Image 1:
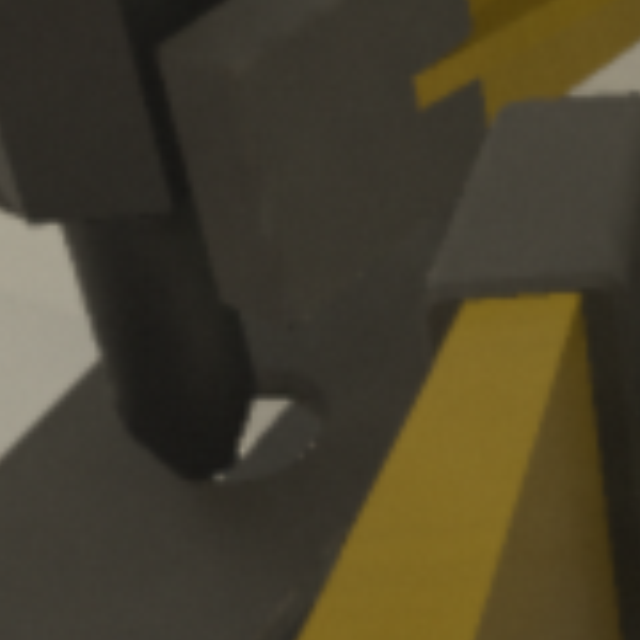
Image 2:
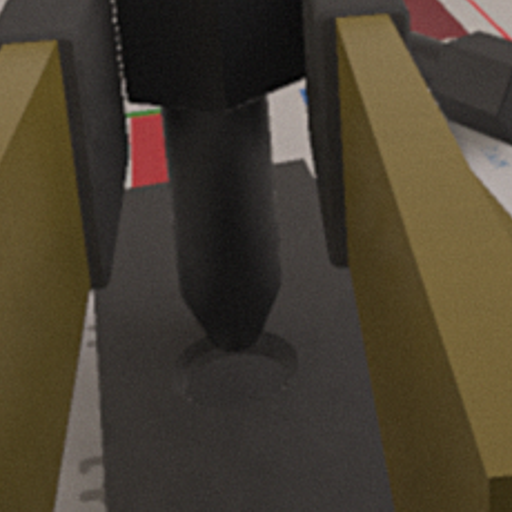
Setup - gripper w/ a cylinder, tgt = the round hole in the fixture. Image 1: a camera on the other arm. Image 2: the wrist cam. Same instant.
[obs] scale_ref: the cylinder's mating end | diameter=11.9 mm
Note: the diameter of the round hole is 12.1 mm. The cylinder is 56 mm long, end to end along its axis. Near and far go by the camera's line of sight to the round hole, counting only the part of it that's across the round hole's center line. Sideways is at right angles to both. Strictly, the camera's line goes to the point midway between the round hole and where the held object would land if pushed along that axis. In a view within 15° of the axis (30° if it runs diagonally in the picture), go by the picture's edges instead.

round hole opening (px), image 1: x=249, y=424
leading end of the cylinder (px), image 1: x=205, y=459
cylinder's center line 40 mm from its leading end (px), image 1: x=101, y=87
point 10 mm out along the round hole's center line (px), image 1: x=226, y=342
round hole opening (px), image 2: x=235, y=366
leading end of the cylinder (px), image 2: x=235, y=336
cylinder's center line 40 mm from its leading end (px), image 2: x=206, y=18
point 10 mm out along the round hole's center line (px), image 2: x=226, y=289
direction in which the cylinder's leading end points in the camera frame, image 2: [0.06, 0.95, 0.32]
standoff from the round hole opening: 0.3 mm
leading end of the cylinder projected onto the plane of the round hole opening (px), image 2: x=235, y=338
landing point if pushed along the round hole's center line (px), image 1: x=205, y=461
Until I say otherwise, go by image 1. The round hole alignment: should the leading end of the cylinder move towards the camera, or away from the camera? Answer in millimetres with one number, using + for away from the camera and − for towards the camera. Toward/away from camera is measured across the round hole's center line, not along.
3.1
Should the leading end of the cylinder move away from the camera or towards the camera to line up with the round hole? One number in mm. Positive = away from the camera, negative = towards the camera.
3.1
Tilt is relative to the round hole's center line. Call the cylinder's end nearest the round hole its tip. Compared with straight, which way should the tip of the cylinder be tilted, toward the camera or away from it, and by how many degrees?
Away from the camera, 2°
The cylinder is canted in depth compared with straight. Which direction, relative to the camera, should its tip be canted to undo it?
Away from the camera
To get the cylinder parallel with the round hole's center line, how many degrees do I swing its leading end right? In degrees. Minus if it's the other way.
1
